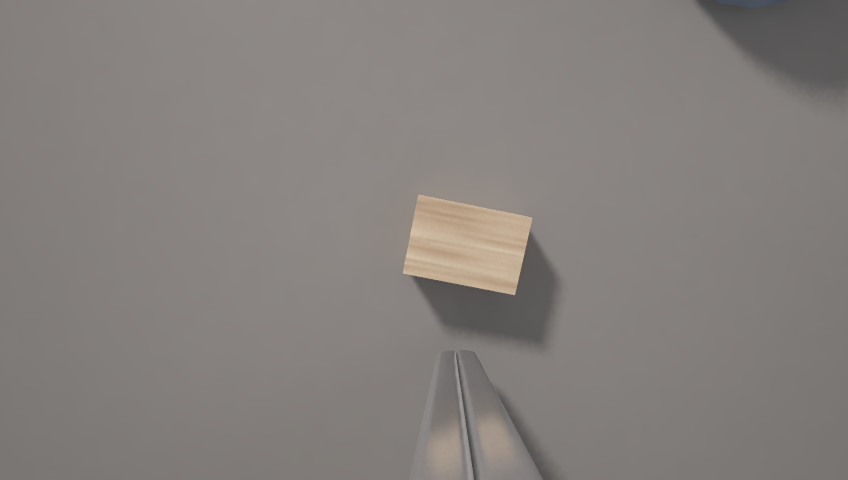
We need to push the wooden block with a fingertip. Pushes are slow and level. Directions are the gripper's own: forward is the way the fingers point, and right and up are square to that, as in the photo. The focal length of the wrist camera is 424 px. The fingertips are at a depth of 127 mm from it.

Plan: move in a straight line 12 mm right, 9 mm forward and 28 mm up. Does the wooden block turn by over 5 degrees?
Yes

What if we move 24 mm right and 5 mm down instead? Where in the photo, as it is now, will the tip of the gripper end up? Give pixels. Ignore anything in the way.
(532, 369)
